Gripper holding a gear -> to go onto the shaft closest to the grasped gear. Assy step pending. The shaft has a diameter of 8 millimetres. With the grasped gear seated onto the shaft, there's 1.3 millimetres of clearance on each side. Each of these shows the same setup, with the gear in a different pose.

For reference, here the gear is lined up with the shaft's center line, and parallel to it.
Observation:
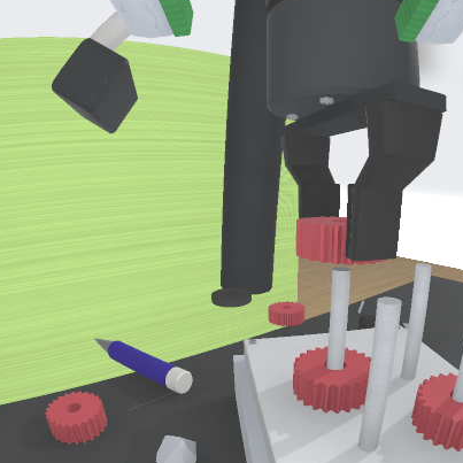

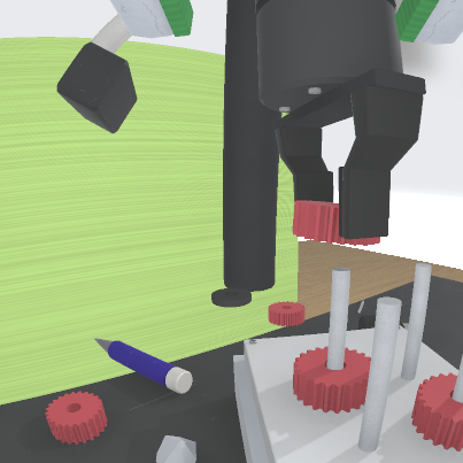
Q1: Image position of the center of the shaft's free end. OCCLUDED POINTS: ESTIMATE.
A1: x=341, y=269
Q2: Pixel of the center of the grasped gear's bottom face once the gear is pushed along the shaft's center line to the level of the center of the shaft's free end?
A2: x=335, y=264
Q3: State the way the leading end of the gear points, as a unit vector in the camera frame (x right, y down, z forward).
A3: [-0.07, 0.97, 0.25]
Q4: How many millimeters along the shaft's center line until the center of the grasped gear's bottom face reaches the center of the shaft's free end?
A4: 13 mm

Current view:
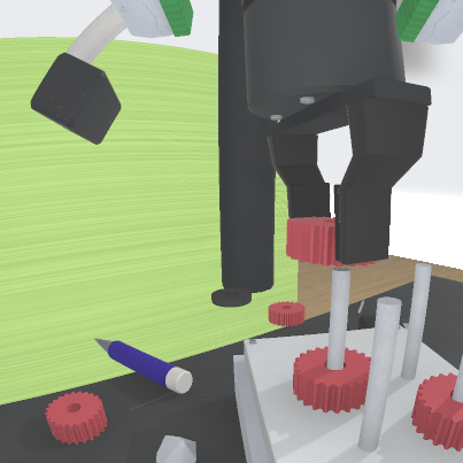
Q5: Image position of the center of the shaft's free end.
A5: x=341, y=269
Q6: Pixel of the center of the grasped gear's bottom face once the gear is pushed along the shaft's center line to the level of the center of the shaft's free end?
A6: x=332, y=270
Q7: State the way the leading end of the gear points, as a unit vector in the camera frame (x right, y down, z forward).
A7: [-0.02, 0.97, 0.24]
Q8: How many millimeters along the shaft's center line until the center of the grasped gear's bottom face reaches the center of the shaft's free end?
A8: 6 mm

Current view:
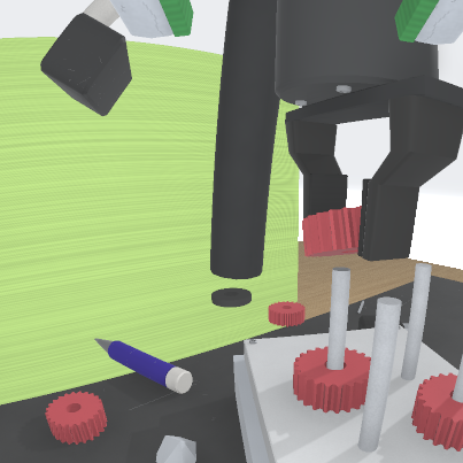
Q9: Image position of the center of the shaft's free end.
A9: x=341, y=269
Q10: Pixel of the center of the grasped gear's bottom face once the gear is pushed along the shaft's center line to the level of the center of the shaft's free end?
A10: x=352, y=274
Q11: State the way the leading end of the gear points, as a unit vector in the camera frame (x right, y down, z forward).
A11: [0.10, 0.99, -0.04]
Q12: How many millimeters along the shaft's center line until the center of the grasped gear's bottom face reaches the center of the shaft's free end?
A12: 10 mm

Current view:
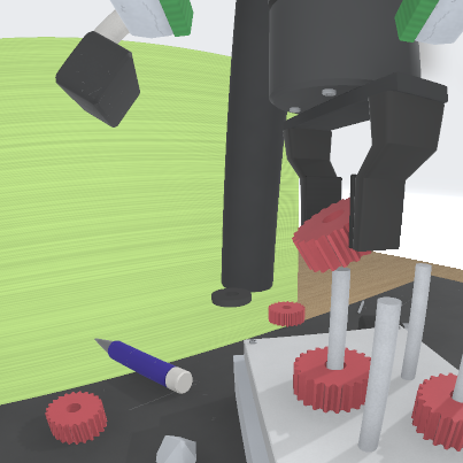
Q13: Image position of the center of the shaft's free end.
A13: x=341, y=269
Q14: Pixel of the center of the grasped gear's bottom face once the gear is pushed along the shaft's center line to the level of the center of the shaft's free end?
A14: x=347, y=268
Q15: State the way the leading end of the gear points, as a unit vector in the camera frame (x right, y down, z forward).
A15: [0.51, 0.80, 0.31]
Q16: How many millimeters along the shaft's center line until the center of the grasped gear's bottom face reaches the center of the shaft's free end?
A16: 11 mm

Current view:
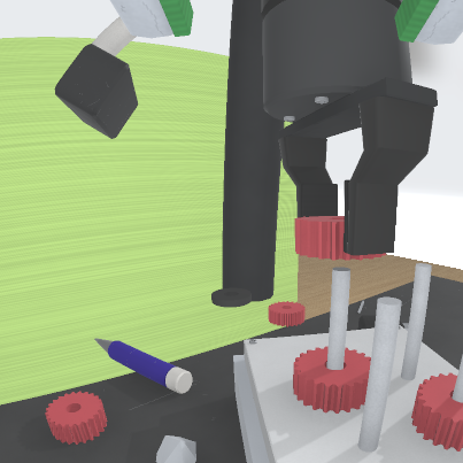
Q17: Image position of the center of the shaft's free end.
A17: x=341, y=269
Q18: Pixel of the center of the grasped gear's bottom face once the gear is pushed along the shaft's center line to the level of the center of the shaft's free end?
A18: x=340, y=267
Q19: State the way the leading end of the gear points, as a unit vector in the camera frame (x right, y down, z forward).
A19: [0.02, 0.98, 0.21]
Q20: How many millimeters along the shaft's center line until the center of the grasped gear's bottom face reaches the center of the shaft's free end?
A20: 7 mm

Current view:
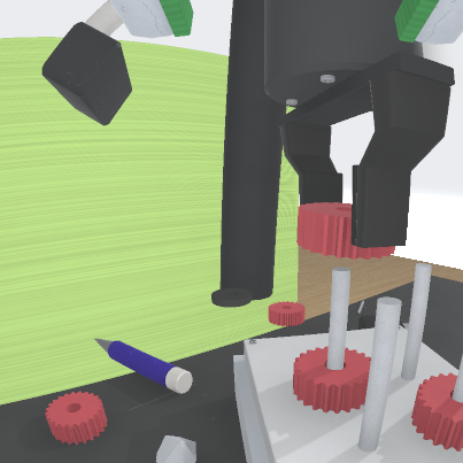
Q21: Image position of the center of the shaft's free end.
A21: x=341, y=269
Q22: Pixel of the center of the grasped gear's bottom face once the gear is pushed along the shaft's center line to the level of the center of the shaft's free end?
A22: x=344, y=274
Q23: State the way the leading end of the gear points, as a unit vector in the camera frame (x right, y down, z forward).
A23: [-0.03, 0.95, 0.32]
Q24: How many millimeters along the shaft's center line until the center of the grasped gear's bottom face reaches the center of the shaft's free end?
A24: 12 mm

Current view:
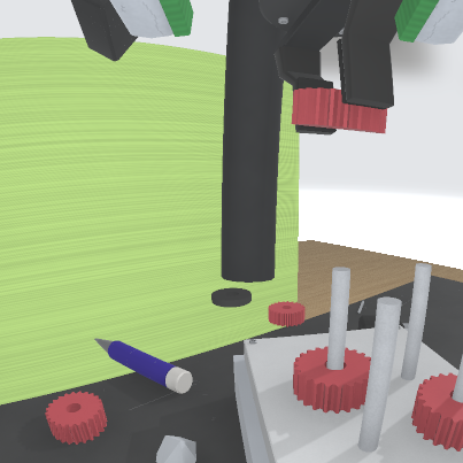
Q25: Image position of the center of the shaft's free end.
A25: x=341, y=269
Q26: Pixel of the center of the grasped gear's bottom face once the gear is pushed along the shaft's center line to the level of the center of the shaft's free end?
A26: x=335, y=267
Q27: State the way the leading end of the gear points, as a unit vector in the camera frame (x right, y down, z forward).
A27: [-0.06, 0.92, 0.38]
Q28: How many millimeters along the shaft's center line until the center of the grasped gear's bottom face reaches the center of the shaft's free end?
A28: 61 mm
